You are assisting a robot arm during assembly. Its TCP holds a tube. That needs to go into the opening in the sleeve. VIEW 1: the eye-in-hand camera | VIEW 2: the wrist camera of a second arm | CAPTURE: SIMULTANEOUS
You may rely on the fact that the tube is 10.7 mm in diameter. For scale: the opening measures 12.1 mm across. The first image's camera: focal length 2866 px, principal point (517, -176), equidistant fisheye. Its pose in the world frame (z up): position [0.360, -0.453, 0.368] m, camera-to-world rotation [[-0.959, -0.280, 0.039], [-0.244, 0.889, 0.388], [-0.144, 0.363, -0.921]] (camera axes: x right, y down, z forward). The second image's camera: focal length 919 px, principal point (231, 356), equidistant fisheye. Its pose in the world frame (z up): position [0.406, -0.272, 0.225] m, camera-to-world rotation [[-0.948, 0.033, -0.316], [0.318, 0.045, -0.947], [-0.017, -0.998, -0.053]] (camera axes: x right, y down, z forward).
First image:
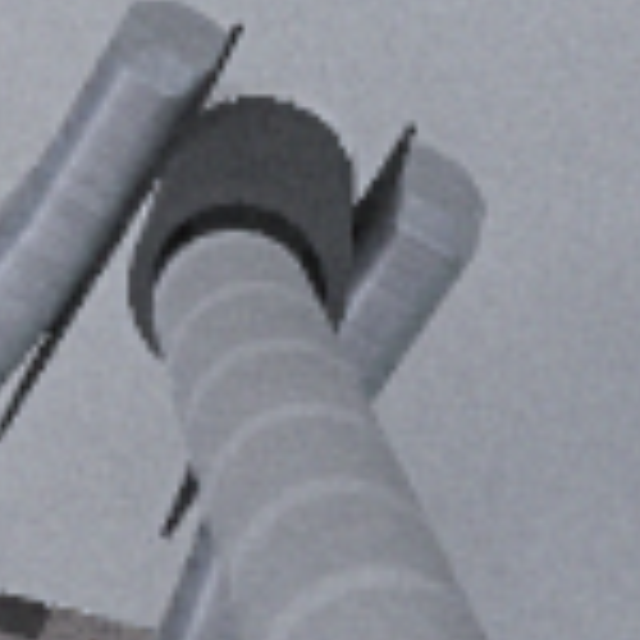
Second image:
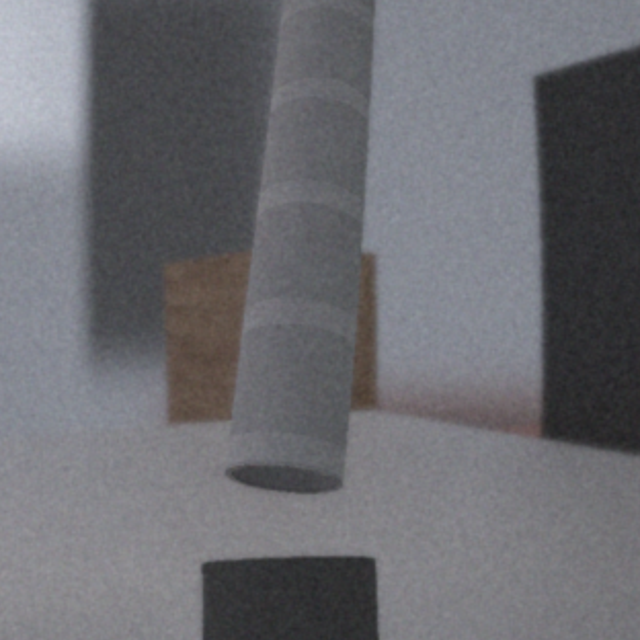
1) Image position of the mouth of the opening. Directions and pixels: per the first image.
(238, 288)
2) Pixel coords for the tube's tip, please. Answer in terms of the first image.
(233, 308)
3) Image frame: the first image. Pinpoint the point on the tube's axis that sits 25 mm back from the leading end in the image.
(276, 423)
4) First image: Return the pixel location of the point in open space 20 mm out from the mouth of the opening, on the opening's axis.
(221, 369)
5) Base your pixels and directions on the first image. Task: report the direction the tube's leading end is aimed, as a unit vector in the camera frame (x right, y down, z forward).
[-0.20, -0.10, 0.98]
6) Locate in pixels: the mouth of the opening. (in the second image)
(288, 562)
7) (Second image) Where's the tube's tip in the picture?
(283, 480)
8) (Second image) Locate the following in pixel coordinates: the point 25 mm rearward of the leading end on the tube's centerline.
(308, 233)
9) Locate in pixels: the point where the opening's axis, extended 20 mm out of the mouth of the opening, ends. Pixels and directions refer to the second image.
(282, 343)
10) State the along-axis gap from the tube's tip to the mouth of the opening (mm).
7.4
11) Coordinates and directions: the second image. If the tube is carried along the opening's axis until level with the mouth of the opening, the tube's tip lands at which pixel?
(286, 562)
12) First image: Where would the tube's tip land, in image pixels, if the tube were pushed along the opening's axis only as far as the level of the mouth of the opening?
(238, 280)
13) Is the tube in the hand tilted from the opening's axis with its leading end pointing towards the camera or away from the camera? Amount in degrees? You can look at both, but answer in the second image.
5° towards
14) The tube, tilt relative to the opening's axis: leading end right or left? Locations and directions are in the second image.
left
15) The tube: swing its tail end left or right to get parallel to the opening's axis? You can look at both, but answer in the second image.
left
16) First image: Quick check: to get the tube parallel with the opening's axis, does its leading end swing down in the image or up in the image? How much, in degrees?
1° down
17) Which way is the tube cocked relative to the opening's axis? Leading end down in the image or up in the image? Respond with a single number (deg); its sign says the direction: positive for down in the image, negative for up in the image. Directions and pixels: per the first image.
-1
